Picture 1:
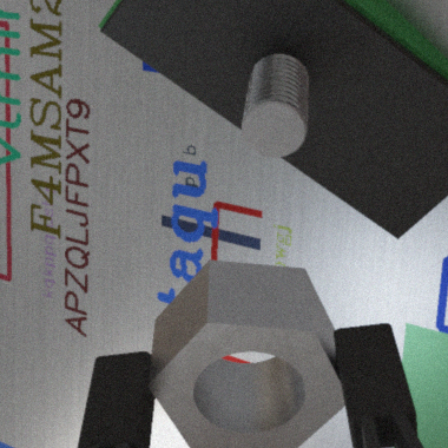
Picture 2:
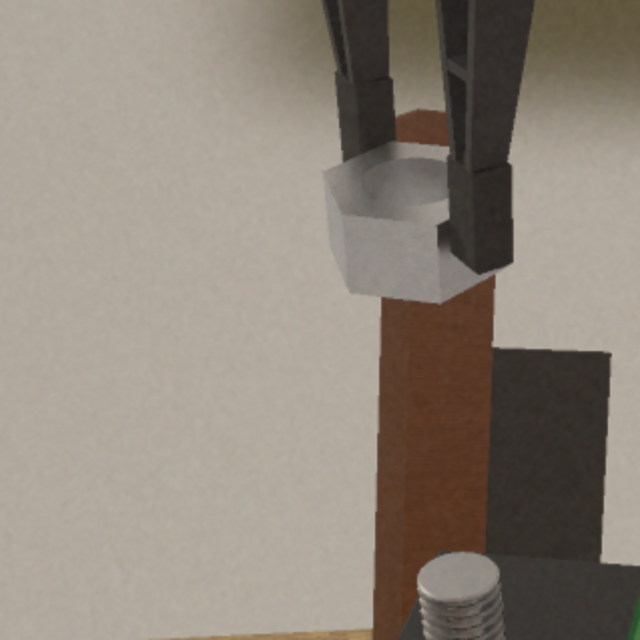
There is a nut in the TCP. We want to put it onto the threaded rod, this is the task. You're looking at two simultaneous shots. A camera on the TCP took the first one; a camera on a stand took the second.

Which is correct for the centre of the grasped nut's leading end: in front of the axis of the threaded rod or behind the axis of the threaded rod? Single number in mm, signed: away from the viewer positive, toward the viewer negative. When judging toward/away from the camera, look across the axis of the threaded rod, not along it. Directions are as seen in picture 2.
1.0
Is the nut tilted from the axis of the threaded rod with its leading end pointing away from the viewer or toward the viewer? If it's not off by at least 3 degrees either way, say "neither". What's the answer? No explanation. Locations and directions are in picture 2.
Away
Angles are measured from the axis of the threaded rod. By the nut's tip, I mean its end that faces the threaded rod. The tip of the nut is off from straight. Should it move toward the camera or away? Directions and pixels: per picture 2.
toward
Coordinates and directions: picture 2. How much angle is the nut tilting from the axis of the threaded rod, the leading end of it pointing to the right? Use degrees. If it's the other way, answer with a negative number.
-3
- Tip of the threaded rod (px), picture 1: x=273, y=130
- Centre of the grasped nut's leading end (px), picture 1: x=246, y=325
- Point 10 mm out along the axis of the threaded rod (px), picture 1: x=271, y=148
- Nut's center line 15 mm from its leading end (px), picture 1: x=249, y=385
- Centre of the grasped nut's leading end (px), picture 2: x=417, y=259
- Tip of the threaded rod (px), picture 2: x=458, y=574
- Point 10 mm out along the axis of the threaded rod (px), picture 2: x=453, y=539
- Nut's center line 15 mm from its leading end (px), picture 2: x=413, y=190
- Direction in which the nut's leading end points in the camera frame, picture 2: [0.00, 0.75, 0.66]
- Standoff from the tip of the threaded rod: 78.3 mm
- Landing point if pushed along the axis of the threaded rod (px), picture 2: x=455, y=572
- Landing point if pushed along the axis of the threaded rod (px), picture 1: x=269, y=131
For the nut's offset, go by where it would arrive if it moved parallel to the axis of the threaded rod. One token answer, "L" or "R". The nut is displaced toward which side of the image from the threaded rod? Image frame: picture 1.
L
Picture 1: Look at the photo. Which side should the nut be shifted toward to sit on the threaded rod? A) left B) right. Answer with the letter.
B
